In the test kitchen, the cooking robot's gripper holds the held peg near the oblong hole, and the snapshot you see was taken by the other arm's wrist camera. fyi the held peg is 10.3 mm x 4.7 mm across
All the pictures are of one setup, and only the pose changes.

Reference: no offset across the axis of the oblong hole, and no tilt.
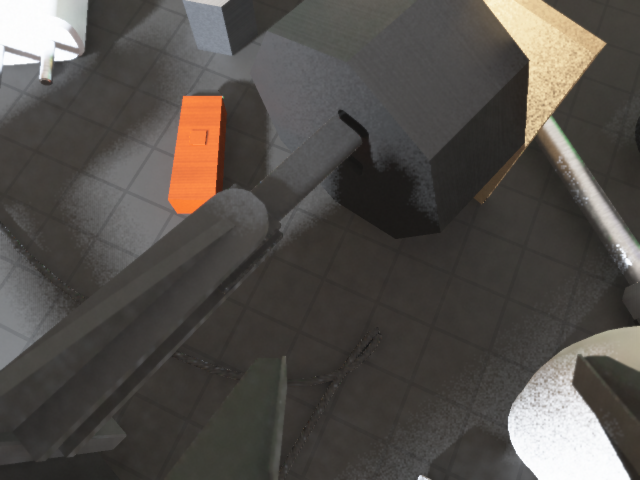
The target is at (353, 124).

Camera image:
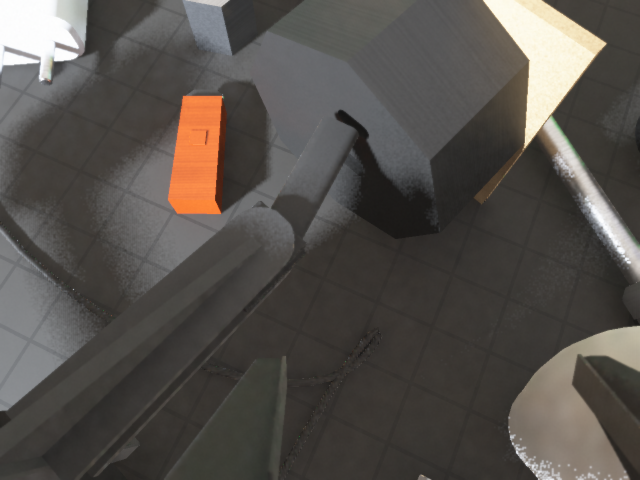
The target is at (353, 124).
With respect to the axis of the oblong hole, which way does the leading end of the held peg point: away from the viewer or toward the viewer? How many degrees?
5 deg away
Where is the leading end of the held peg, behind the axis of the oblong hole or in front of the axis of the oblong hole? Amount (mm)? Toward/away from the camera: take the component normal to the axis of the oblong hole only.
1 mm behind
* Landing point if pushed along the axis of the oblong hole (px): (347, 120)
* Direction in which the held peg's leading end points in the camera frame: [0.45, -0.85, 0.28]

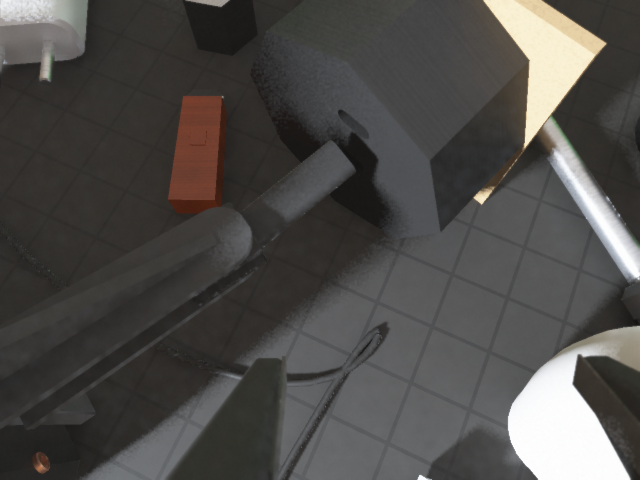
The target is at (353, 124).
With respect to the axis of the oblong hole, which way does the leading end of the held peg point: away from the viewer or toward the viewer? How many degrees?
8 deg toward
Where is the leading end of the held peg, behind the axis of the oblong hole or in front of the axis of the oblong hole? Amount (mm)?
1 mm behind
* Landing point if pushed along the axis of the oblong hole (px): (362, 137)
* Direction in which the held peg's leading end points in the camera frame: [0.77, -0.63, 0.11]

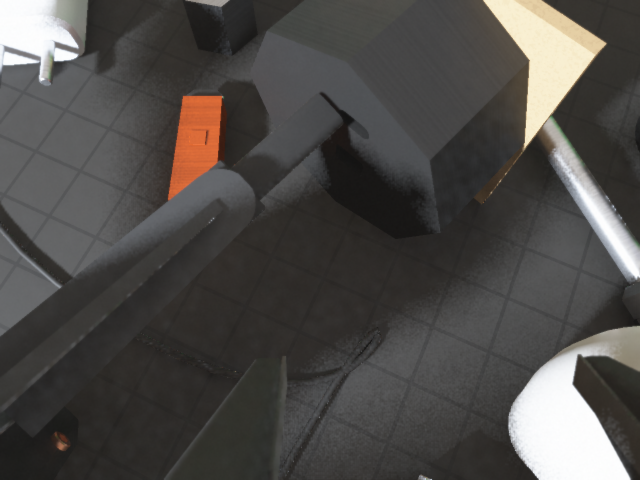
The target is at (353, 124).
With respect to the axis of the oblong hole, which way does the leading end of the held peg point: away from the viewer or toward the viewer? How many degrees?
0 deg
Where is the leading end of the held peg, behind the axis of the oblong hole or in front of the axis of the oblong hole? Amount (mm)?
2 mm behind
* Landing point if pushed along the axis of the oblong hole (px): (332, 105)
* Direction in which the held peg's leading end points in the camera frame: [0.69, -0.68, 0.24]

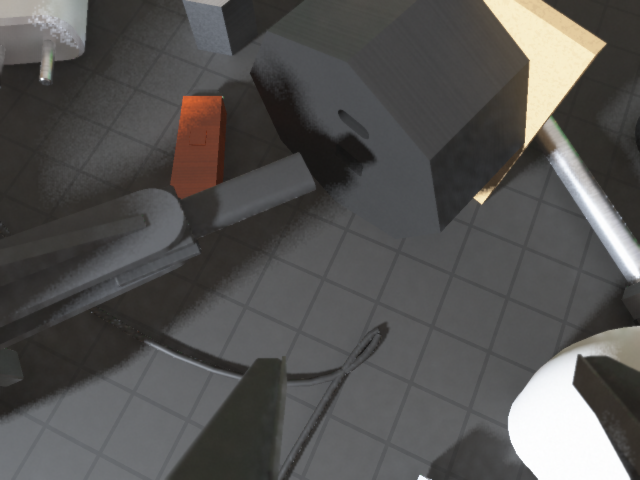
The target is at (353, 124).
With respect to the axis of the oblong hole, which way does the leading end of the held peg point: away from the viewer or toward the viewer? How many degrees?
8 deg toward
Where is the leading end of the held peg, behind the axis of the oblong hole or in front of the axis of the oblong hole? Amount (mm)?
2 mm in front
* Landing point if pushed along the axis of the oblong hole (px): (358, 123)
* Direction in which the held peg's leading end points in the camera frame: [0.91, -0.39, 0.14]

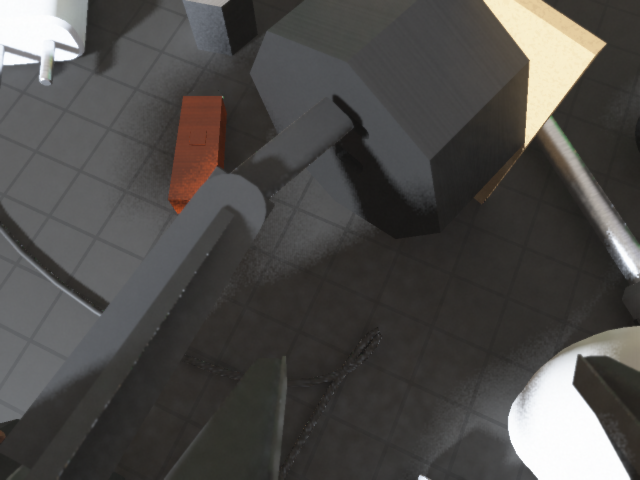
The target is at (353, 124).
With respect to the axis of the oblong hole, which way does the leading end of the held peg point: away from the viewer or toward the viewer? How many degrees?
0 deg
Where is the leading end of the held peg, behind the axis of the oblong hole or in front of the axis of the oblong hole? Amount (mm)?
4 mm in front
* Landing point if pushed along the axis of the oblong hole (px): (346, 105)
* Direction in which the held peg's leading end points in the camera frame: [0.72, -0.65, 0.25]

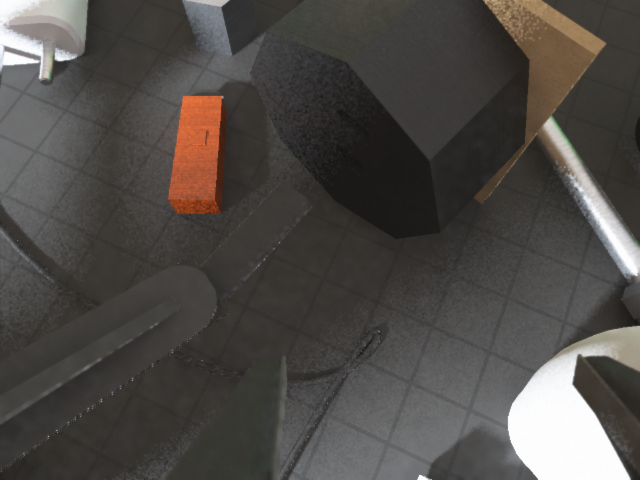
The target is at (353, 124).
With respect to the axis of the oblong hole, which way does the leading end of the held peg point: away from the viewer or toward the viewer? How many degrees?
2 deg away
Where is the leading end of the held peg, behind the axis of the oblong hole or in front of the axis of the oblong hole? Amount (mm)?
2 mm behind
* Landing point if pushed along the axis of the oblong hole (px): (358, 136)
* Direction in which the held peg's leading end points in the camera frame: [0.64, -0.72, 0.26]

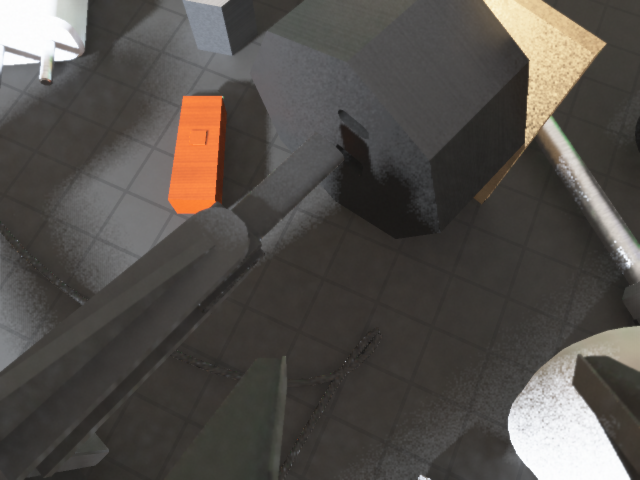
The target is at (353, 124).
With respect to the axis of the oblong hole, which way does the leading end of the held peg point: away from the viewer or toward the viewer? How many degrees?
1 deg toward
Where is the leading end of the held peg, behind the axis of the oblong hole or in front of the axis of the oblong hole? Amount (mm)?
1 mm behind
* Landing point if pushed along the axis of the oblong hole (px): (351, 126)
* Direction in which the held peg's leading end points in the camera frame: [0.69, -0.68, 0.23]
